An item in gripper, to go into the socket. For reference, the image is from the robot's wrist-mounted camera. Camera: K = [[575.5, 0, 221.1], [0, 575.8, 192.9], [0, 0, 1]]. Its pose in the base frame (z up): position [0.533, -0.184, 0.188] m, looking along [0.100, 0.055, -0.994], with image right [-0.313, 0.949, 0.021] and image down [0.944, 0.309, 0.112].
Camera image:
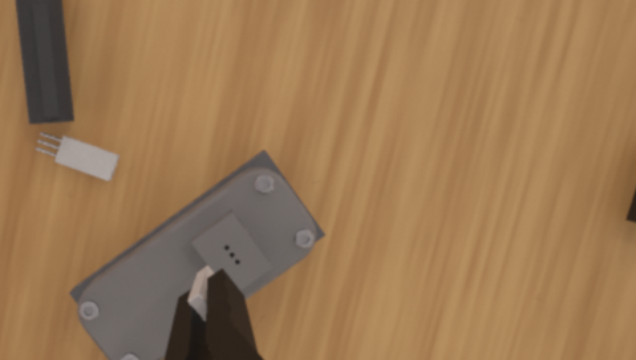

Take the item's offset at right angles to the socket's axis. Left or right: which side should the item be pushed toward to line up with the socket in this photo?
right

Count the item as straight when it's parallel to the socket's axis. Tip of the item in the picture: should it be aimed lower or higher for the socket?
lower

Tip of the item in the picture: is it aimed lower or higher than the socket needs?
higher

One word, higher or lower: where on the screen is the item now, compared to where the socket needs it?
lower

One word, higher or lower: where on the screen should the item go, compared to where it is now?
higher

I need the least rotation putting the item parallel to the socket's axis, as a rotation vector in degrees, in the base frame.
[-4, -9, 0]

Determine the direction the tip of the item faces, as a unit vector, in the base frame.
[-0.15, 0.06, -0.99]

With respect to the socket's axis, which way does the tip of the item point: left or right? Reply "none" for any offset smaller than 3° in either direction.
right

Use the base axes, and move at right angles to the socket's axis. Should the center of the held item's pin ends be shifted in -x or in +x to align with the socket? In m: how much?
-x, 0.0048 m

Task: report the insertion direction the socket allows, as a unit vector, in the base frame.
[0.00, 0.00, -1.00]

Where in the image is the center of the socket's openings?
[232, 255]

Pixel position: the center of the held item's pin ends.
[215, 271]

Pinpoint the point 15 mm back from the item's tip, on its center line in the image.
[209, 292]

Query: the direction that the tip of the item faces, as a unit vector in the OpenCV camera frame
[0.09, -0.24, 0.97]

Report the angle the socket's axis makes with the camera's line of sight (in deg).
12.7°

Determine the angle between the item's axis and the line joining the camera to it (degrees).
22.1°

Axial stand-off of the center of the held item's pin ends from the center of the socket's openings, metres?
Hard to tell when looking along the axis: roughly 0.0000 to 0.0160 m. A look from the side would help.

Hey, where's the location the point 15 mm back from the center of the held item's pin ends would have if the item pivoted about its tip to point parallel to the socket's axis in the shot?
[216, 285]

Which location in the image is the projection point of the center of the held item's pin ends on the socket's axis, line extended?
[232, 258]

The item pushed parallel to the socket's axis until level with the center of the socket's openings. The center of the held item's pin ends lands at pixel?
[215, 267]

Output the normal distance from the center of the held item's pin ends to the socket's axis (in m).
0.0058 m
